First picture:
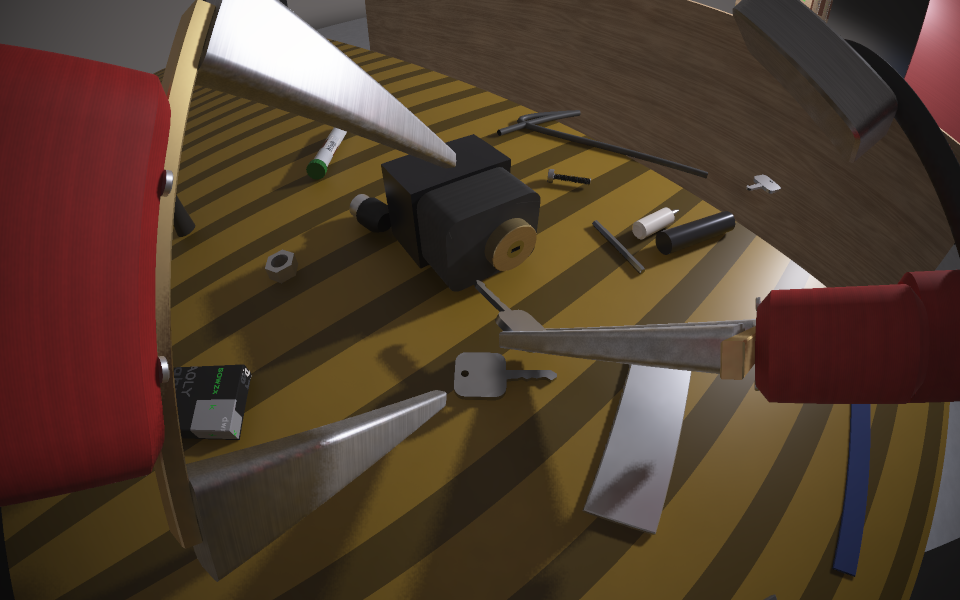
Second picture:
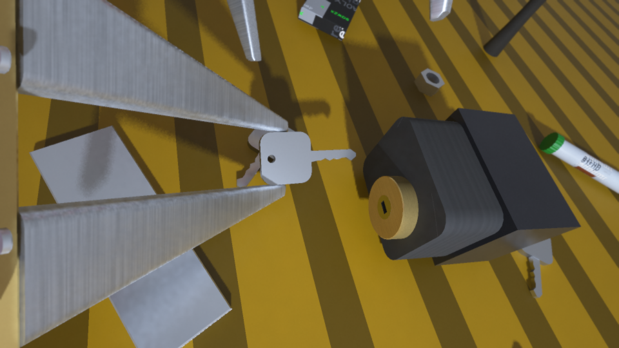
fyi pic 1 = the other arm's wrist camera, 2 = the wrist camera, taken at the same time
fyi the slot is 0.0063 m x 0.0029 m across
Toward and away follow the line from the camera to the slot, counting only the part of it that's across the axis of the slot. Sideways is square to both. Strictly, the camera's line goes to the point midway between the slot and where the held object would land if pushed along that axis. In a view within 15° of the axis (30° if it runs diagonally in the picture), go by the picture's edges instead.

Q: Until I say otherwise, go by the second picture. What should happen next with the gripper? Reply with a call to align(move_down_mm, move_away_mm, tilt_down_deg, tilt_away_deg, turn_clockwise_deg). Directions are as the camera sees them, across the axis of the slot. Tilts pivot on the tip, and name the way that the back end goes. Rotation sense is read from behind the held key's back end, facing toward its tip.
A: align(27.1, -17.1, -5, 0, -34)

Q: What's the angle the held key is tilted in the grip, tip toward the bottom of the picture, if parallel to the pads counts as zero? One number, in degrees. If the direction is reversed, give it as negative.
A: -5
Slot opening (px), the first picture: (515, 249)
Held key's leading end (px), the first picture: (476, 282)
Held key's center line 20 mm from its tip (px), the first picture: (500, 306)
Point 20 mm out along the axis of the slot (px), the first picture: (538, 270)
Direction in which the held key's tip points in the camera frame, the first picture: [-0.62, -0.62, 0.48]
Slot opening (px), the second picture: (384, 207)
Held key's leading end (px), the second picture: (354, 154)
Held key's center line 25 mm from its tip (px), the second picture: (311, 156)
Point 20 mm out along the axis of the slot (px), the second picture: (347, 207)
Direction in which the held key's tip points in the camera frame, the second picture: [0.94, -0.07, 0.34]
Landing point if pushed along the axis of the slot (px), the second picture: (367, 155)
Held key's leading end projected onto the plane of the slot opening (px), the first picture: (468, 273)
